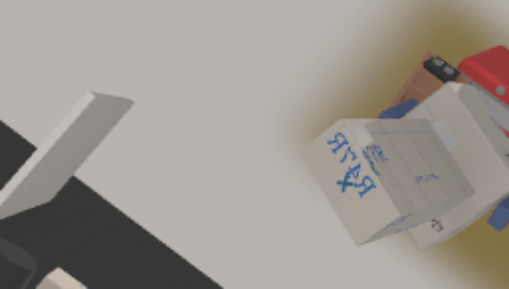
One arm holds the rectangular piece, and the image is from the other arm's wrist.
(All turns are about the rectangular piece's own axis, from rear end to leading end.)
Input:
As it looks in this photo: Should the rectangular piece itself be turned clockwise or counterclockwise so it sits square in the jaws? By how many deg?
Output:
19° counterclockwise
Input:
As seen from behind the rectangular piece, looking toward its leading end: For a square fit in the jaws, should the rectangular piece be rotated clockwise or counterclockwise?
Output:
clockwise
